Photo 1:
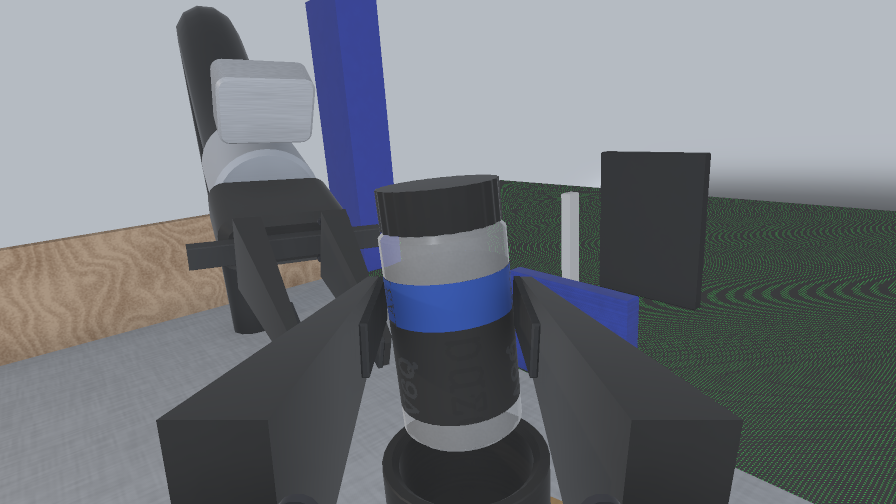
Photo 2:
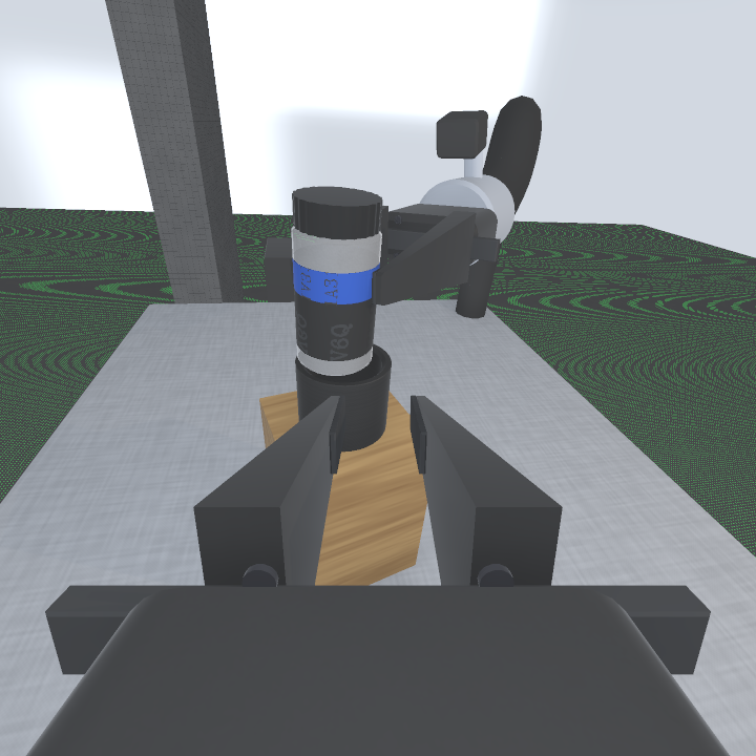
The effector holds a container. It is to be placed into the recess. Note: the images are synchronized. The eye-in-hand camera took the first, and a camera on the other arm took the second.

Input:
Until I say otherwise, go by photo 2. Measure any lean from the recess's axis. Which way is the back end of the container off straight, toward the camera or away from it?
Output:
Toward the camera, by 3°.
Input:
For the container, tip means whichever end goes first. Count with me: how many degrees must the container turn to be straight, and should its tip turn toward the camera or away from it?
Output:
3 degrees, toward the camera.
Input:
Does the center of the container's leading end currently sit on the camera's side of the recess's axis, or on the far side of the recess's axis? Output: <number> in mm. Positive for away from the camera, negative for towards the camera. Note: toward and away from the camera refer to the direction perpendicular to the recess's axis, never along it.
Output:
-7.4
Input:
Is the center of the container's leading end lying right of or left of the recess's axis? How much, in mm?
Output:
4.7 mm left
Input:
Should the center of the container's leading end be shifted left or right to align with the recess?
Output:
right
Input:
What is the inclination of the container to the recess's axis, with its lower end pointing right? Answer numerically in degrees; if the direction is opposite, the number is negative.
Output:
-1
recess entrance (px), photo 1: [465, 452]
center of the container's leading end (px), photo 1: [463, 419]
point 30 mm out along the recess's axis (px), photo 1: [459, 364]
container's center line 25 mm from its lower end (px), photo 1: [455, 347]
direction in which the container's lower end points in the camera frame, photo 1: [0.11, 0.97, 0.23]
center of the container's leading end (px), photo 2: [334, 356]
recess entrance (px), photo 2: [343, 359]
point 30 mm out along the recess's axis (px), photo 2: [344, 306]
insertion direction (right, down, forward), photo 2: [-0.06, 0.84, 0.54]
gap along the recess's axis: 5.8 mm
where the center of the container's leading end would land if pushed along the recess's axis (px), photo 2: [334, 366]
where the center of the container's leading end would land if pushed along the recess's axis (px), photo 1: [464, 434]
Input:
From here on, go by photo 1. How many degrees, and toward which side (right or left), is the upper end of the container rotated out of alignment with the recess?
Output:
2° to the left
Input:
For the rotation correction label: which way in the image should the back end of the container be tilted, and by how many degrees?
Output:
Right, 2°
